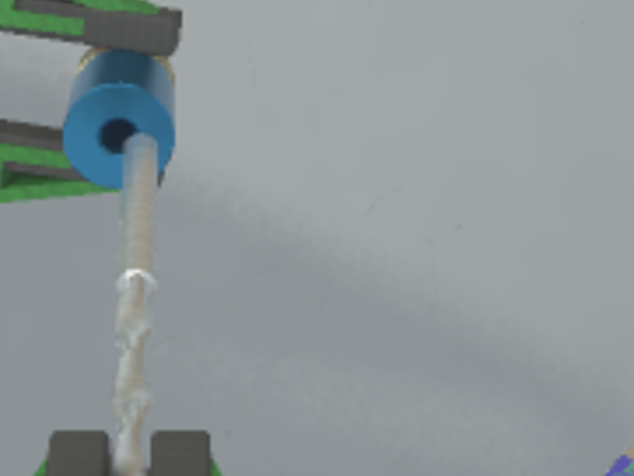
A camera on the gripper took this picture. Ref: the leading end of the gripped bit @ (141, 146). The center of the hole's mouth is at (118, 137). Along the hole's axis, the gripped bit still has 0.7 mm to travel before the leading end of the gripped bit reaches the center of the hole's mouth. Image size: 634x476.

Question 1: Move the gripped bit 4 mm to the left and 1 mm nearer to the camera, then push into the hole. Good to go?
Not yet. Swing the gripped bit's back end 14° nearer to the camera, pivoting on its leading end. Then make that move, and guide it straight in.
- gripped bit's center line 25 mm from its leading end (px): (138, 241)
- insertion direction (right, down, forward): [-0.01, -0.35, 0.94]
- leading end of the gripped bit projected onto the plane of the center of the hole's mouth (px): (141, 144)
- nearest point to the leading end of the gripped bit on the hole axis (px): (118, 139)
